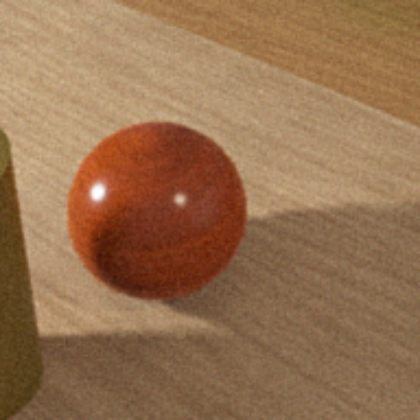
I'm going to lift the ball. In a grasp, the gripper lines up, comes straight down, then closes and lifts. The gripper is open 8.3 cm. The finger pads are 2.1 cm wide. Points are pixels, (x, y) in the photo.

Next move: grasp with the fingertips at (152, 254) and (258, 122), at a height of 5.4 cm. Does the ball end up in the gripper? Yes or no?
No
